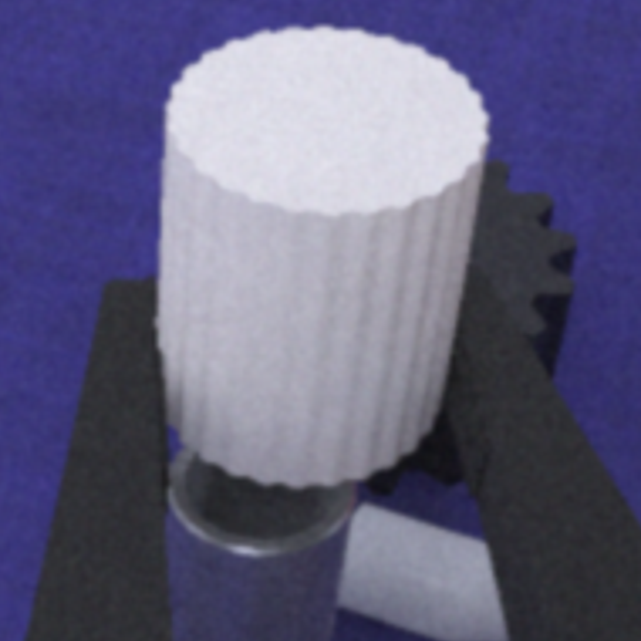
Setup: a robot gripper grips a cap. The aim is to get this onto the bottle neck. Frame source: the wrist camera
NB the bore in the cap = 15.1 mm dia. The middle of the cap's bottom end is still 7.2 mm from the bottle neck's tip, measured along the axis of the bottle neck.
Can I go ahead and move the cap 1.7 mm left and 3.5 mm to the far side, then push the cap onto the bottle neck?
Not yet. That move goes the wrong way. Shift the cap 1.7 mm left and 3.5 mm to the near side. Then push it straight on.
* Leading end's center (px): (298, 383)
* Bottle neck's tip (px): (262, 482)
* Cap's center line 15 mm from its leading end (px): (316, 226)
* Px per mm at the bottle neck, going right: 14.0
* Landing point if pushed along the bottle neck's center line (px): (290, 449)
